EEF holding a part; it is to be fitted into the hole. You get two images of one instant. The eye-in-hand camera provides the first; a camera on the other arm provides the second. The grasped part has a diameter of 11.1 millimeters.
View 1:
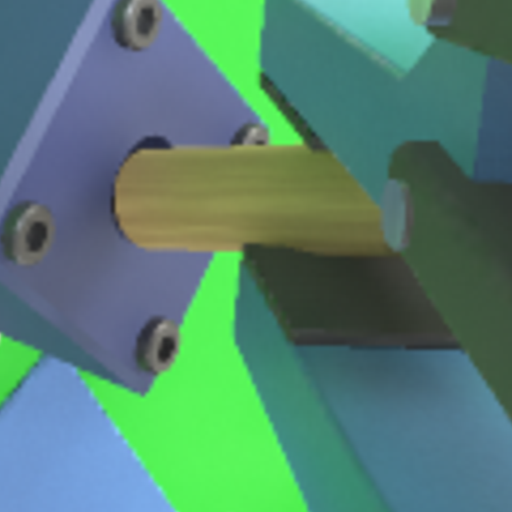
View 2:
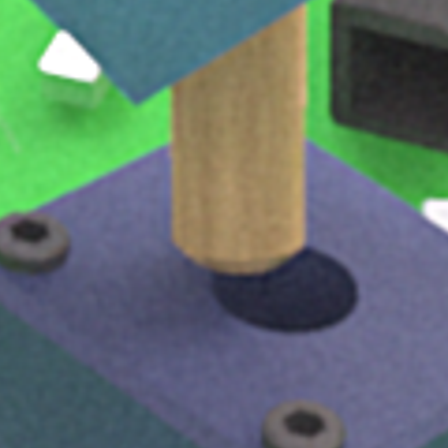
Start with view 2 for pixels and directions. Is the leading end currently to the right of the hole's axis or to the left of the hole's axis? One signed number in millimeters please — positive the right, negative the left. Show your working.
Leading end at [238, 255], hole at [285, 287]
Gap along the axis ≈ 2.3 mm
Pushed straight in, it lands at [236, 277]
Its miss has a component of 49.3 px to the left
Scale that way ≈ 11.8 px/mm
Offset = 49.3 / 11.8 = 4.2 mm
So: -4.2
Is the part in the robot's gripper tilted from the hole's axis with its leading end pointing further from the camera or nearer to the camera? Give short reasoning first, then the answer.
If it were straight, the part would be seen about 53° from end-on
It's seen about 70° from end-on
Its back end leans 70 - 53 = 17° further from the camera, so its leading end points nearer to the camera
So: nearer
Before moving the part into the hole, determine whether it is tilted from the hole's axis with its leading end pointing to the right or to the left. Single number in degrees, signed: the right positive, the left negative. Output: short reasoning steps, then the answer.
Leading end at [238, 255]
10 mm back along its center line: [237, 140]
If it were straight, that would be at [248, 157]
The difference has a component of 12.3 px to the left
At about 12.2 px/mm, that's 12.3 / 12.2 = 1.0 mm
Its back end leans asin(1.0 / 10) = 6° that way, so its leading end points to the right
So: +6
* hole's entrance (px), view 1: [145, 189]
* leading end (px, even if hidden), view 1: [140, 198]
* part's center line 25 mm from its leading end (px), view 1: [322, 199]
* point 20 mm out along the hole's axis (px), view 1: [299, 237]
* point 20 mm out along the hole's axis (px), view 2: [307, 88]
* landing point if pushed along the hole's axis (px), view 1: [123, 193]
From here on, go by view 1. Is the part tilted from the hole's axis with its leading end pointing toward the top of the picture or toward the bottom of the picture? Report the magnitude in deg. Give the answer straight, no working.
down, 13 degrees
